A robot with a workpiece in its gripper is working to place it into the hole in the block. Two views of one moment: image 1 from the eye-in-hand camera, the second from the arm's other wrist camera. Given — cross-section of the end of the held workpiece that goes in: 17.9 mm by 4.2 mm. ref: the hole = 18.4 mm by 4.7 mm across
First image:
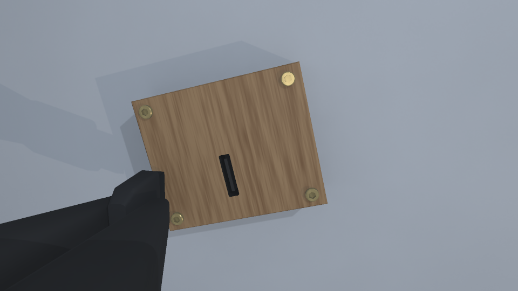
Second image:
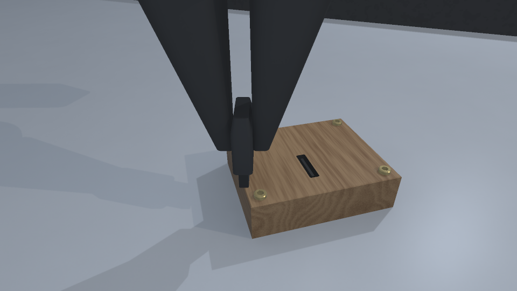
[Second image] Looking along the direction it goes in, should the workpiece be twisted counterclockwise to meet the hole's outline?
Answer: Yes.
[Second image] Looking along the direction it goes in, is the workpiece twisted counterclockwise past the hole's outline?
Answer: No.
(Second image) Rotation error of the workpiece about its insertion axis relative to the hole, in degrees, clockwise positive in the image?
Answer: +16
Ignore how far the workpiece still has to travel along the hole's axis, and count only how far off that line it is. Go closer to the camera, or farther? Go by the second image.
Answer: Farther.
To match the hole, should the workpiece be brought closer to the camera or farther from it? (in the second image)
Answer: Farther
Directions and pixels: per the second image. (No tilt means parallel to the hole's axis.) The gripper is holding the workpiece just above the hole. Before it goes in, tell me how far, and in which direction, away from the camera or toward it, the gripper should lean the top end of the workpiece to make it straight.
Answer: 2 degrees, away from the camera
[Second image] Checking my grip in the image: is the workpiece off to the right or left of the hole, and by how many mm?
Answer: Left, 28.8 mm
